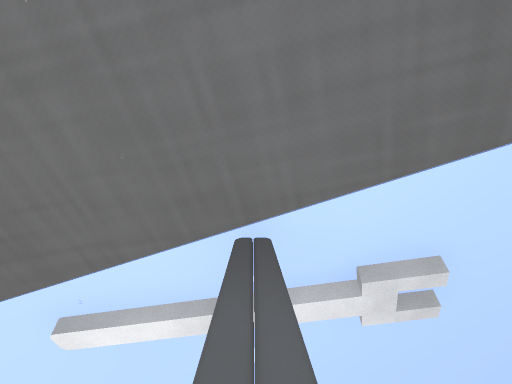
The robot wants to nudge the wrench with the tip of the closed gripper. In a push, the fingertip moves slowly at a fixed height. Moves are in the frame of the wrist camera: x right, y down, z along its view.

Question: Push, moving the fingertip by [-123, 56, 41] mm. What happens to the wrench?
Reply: It slides along with almost no turn.
